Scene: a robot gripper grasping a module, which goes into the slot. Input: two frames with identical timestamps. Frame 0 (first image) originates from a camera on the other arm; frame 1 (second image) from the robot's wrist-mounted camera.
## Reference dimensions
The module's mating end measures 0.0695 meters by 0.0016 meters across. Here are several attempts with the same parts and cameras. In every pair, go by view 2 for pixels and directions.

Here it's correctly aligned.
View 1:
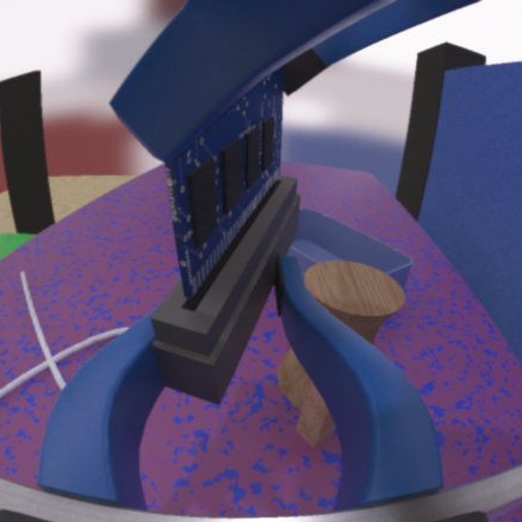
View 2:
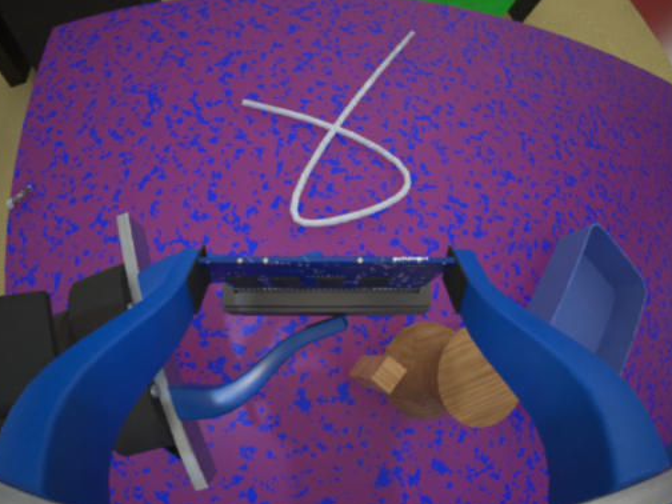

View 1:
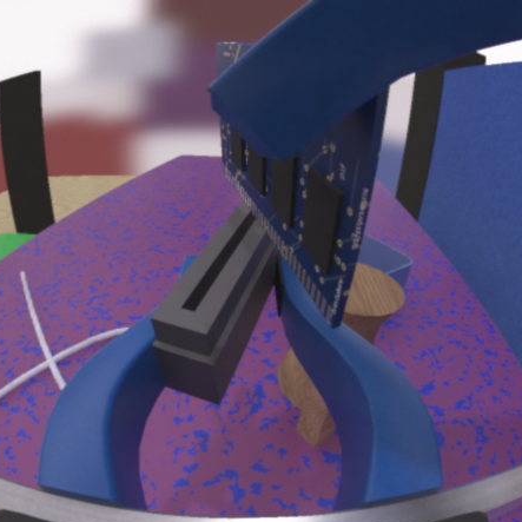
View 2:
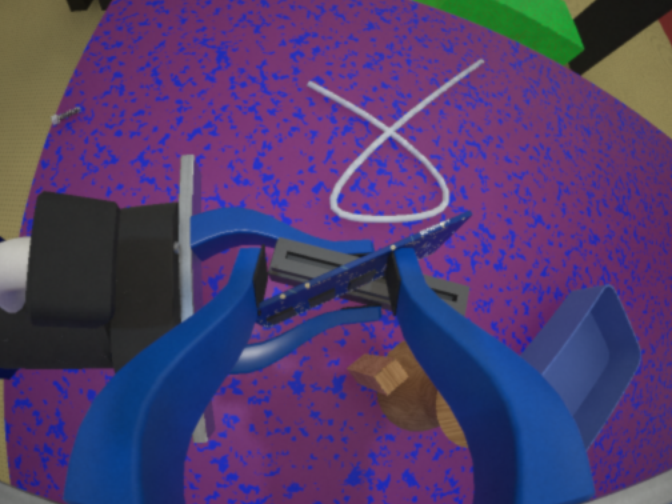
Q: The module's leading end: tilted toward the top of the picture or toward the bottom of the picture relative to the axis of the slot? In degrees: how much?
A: 1° down
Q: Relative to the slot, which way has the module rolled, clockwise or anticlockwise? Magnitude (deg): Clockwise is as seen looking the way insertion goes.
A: 38° anticlockwise
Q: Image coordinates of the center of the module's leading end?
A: (352, 288)
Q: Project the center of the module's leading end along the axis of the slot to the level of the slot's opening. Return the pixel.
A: (350, 290)

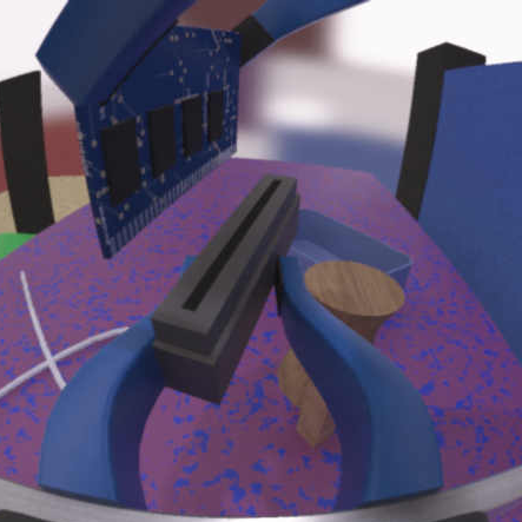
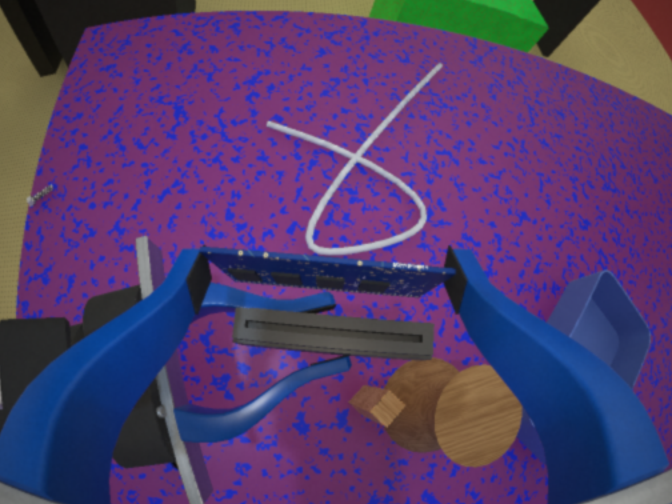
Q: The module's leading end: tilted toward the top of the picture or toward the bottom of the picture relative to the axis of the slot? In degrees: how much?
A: 2° up
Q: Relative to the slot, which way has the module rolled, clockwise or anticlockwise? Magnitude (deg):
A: 0°
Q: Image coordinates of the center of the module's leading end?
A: (326, 288)
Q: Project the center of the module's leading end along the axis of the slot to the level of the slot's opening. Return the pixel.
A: (326, 294)

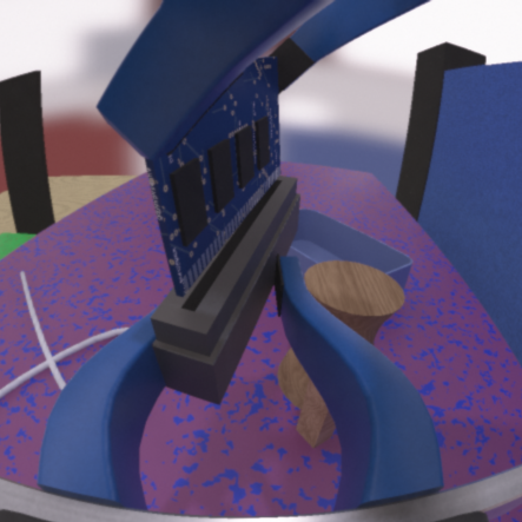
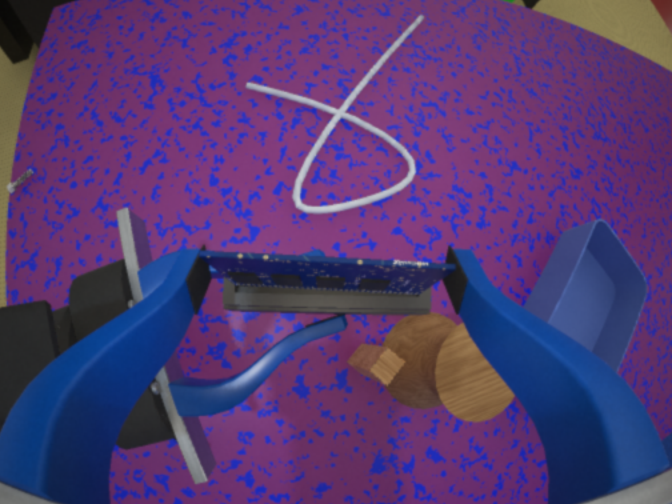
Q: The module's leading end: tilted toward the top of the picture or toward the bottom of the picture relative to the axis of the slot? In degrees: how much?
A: 4° down
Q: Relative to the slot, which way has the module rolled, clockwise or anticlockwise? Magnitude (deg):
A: 2° clockwise
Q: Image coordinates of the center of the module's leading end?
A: (326, 288)
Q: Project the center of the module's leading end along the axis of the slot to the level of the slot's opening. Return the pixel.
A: (326, 288)
